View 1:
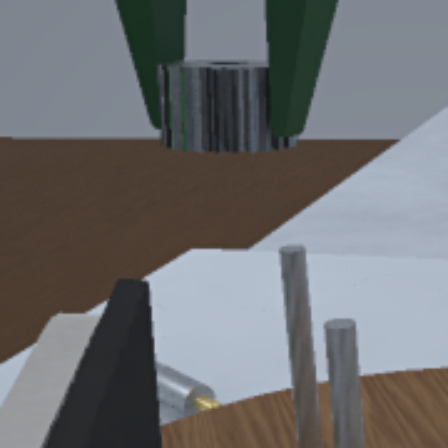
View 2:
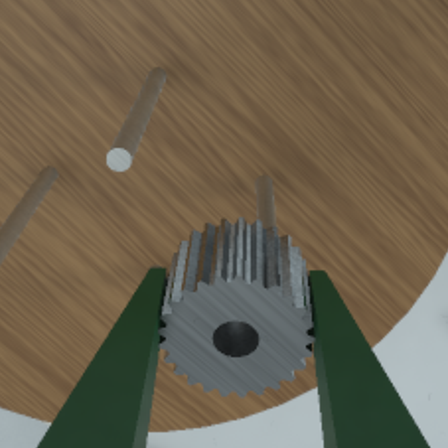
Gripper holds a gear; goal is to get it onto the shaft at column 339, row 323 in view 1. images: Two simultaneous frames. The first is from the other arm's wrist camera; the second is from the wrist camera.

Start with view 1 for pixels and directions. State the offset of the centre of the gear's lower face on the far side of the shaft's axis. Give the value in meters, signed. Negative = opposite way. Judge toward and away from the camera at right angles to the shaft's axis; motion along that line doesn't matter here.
0.0233

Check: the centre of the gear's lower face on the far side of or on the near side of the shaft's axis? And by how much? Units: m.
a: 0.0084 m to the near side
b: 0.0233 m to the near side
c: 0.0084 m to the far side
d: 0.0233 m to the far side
d
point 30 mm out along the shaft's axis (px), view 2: [86, 231]
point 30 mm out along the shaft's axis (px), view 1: [327, 160]
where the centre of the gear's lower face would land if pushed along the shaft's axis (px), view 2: [239, 196]
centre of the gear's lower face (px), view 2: [238, 275]
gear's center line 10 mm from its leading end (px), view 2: [236, 316]
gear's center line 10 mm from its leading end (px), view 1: [228, 90]
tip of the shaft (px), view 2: [118, 159]

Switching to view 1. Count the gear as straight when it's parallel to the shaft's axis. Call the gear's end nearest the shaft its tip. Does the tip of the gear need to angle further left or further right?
Further right

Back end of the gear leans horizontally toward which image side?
Right
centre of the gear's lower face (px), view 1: [229, 144]
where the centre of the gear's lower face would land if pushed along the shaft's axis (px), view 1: [245, 292]

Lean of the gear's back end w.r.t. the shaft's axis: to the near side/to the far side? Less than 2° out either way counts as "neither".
far side

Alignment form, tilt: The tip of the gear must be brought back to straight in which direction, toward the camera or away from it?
The tip must be brought back 4° away from the camera.

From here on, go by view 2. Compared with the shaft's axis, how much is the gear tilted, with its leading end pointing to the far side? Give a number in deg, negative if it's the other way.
-6

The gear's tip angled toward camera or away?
toward

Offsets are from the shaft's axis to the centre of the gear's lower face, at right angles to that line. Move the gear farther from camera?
No

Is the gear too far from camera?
Yes
